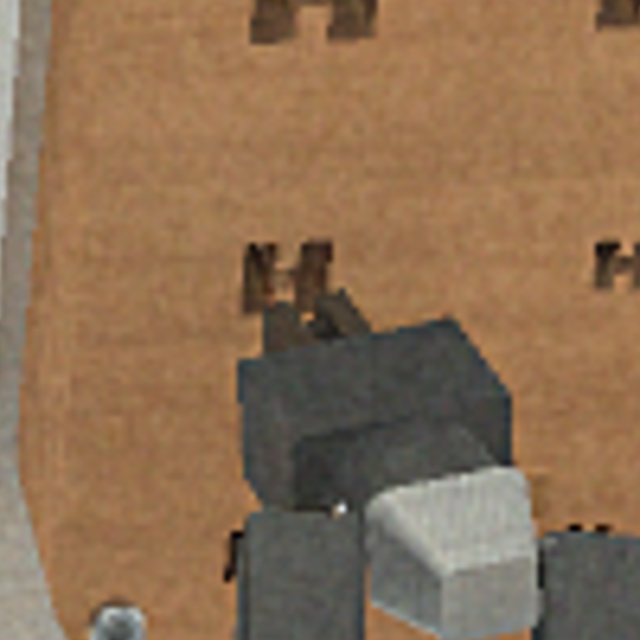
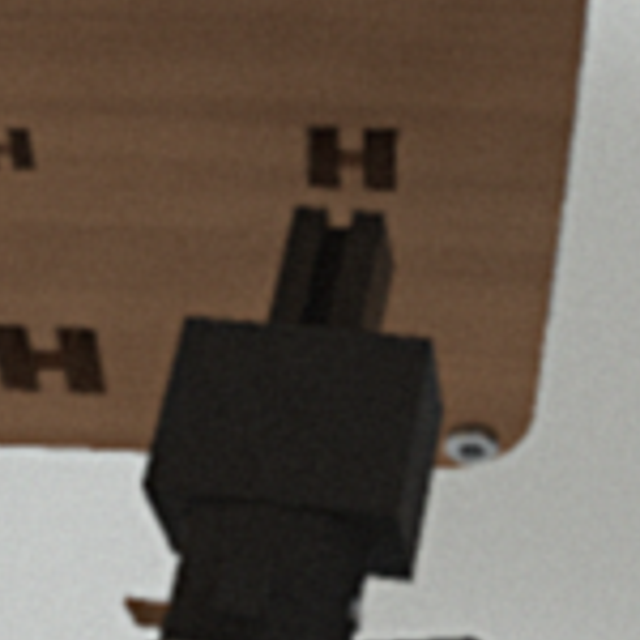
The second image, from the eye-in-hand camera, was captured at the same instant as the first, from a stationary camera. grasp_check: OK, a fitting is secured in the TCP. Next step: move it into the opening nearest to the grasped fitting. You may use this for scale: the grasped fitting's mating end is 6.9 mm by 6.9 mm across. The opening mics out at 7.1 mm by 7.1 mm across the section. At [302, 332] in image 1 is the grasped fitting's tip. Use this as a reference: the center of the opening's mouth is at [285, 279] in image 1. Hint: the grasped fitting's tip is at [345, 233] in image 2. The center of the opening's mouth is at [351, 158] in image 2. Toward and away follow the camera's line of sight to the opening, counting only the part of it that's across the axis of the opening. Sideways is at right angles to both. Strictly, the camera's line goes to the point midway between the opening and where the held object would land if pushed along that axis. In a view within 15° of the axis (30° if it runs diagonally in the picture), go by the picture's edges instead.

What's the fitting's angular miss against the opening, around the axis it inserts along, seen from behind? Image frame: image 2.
6.3 degrees counterclockwise
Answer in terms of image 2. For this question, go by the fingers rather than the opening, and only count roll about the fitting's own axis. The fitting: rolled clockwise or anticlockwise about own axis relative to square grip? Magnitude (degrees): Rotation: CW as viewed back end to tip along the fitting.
9.7° anticlockwise
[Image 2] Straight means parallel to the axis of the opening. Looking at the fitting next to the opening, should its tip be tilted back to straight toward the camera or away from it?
Its tip should be tilted back away from the camera.
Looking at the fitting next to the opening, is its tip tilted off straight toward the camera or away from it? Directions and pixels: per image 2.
Its tip is tilted off toward the camera.
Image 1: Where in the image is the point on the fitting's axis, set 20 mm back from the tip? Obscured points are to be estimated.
[381, 444]
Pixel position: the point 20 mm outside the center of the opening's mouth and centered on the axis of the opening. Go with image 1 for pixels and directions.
[330, 418]
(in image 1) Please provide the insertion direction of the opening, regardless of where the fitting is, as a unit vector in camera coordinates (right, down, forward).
[-0.02, -0.62, 0.78]
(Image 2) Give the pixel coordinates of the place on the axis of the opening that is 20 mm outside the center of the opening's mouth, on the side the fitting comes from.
[336, 361]
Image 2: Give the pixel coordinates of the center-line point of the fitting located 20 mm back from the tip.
[294, 467]
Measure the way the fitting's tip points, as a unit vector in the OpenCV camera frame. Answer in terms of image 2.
[0.23, -0.91, 0.35]
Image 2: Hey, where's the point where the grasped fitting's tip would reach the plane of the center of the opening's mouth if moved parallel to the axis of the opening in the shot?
[351, 158]
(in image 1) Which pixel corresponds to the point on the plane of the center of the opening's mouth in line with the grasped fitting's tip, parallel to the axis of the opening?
[285, 279]
